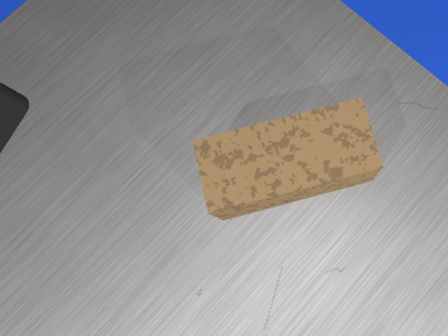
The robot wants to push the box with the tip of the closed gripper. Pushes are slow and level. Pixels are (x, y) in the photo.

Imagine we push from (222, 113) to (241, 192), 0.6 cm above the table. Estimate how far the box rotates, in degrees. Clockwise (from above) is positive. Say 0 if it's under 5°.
-47
